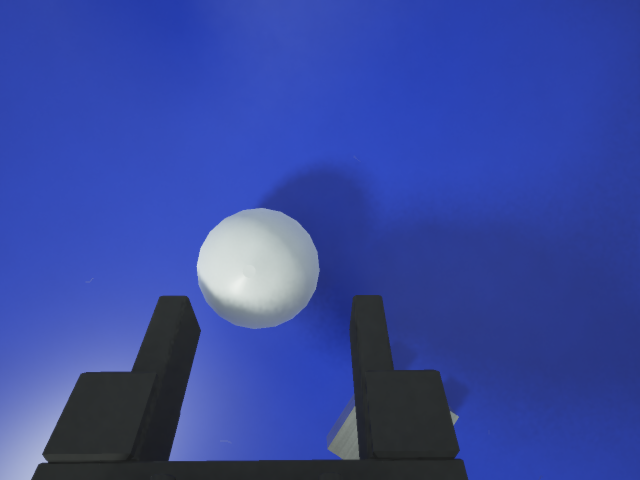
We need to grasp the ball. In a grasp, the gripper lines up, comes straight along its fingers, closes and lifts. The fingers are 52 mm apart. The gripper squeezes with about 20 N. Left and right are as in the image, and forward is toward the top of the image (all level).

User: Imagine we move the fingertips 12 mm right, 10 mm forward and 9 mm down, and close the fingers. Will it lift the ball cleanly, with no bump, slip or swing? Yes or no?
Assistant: No

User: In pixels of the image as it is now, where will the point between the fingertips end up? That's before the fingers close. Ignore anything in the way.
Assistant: (309, 280)

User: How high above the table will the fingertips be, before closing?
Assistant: 25 mm

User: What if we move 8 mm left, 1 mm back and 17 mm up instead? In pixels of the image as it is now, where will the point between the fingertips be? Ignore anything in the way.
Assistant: (240, 328)

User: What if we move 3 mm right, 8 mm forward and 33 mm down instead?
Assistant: (290, 280)

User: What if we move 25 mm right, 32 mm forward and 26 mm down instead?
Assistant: (341, 224)

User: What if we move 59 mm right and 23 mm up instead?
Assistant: (477, 326)
